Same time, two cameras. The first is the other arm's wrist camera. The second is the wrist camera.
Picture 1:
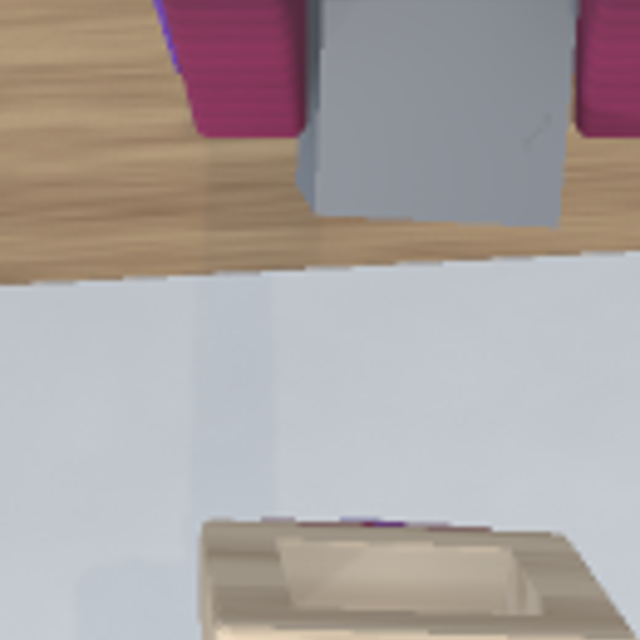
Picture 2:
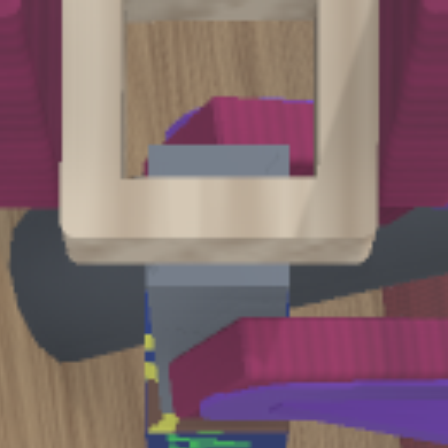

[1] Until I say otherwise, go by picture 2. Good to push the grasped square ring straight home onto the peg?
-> Yes. It's lined up and straight, so push it straight on.
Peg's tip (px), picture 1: (422, 205)
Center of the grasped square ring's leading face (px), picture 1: (407, 576)
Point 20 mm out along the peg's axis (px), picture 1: (402, 541)
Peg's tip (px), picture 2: (218, 215)
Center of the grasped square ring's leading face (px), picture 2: (219, 114)
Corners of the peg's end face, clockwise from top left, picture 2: (147, 144), (290, 143), (289, 286), (146, 286)
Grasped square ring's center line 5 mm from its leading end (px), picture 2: (219, 85)
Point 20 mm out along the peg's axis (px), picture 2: (219, 120)
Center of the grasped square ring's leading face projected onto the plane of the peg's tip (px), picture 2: (218, 220)
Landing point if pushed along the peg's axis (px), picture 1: (430, 205)
